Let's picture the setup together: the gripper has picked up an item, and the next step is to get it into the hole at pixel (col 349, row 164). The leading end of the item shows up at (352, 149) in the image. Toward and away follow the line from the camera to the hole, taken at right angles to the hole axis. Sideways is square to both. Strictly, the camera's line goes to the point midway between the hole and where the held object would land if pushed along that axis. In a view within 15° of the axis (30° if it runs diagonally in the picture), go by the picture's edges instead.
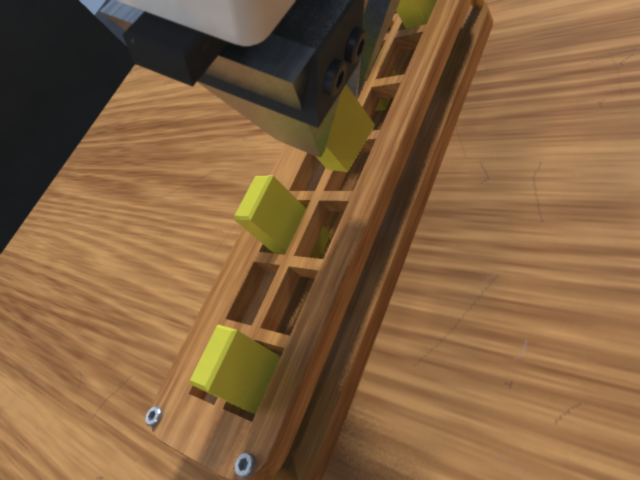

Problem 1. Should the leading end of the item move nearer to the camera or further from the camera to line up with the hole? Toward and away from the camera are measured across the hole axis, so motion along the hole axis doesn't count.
further
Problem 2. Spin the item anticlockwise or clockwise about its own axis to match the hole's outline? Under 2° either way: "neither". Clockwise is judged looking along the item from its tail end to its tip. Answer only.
anticlockwise
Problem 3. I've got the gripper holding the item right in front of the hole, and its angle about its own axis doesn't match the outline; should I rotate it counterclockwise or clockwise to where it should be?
Rotate it 8° counterclockwise.
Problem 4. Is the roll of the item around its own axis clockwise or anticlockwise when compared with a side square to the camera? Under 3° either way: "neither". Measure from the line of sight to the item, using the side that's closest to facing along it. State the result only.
anticlockwise
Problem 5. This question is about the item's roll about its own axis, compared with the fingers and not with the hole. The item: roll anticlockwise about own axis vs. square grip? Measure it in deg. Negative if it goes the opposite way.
-7
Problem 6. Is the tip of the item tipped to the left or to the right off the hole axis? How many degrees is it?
0°
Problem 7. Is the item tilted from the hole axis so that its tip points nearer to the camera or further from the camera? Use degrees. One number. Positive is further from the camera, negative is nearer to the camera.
0
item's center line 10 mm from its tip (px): (334, 126)
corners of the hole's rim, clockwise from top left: (346, 140), (376, 138), (353, 191), (323, 190)
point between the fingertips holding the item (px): (320, 116)
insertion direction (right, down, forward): [0.54, 0.52, 0.67]
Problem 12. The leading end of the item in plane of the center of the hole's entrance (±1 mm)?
no
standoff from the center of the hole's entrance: 16.1 mm
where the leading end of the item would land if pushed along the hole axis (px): (377, 181)
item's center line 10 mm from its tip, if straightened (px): (334, 126)
